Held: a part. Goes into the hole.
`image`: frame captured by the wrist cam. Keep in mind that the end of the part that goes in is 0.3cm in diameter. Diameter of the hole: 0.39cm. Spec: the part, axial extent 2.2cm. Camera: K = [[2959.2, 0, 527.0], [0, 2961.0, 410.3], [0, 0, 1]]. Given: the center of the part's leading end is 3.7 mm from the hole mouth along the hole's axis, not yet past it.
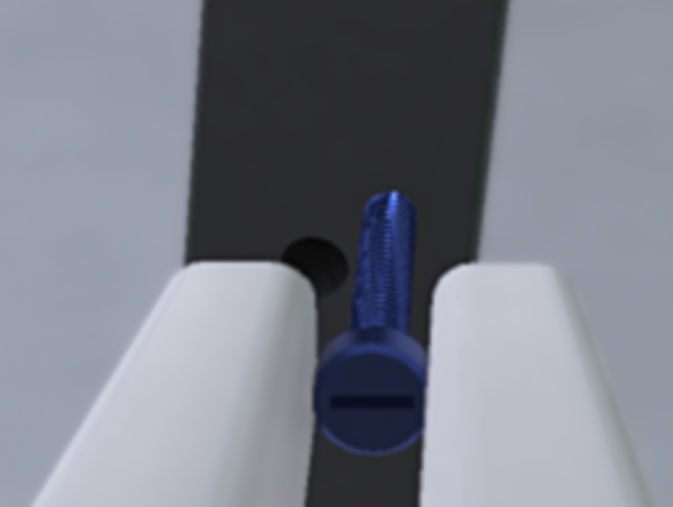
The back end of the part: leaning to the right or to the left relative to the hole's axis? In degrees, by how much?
2° right
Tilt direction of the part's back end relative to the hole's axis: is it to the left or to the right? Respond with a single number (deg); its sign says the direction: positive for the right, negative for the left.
2
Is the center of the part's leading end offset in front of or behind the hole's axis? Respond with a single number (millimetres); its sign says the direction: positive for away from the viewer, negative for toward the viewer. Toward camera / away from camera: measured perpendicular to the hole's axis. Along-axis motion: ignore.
-5.8
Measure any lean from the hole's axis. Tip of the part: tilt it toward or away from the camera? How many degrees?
Toward, 3°
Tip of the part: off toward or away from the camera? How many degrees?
Away, 3°
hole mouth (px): (313, 268)
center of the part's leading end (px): (390, 216)
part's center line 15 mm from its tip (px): (378, 335)
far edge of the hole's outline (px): (307, 299)
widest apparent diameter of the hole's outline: 71 px
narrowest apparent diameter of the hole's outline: 63 px
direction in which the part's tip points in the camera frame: [-0.01, -0.44, 0.90]
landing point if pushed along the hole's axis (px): (395, 188)
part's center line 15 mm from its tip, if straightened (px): (363, 346)
